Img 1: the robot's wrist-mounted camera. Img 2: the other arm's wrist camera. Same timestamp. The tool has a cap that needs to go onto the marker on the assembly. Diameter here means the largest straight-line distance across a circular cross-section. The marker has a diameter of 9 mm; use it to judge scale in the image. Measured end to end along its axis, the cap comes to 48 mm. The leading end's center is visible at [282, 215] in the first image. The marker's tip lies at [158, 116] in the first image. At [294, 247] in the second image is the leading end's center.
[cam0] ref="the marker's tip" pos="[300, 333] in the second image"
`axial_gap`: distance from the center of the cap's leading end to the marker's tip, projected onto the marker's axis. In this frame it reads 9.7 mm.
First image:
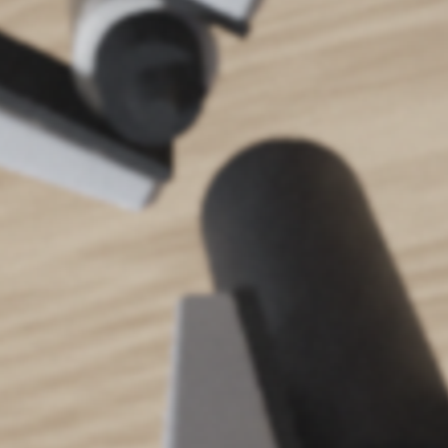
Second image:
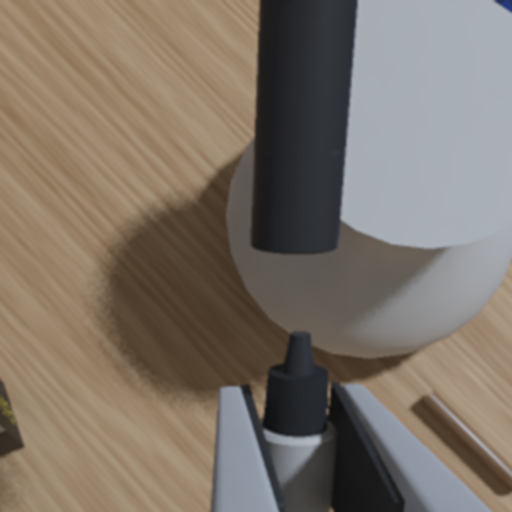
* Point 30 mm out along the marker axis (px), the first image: [191, 271]
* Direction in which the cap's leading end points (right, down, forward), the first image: [-0.02, -0.47, 0.88]
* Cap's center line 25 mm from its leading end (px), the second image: [305, 45]
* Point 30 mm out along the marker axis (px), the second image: [316, 85]
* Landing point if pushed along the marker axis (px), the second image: [290, 316]
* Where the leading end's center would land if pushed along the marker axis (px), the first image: [267, 168]

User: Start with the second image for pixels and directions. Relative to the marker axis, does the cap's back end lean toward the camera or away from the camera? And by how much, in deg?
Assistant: Toward, 0.1°

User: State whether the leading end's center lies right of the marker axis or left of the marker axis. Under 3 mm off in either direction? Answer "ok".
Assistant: ok

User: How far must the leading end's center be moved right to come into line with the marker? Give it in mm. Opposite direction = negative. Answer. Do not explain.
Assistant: +1.6

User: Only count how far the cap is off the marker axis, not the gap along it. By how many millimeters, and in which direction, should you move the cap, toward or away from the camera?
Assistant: 9.1 mm toward the camera

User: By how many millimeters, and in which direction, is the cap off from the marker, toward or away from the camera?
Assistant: 9.1 mm away from the camera
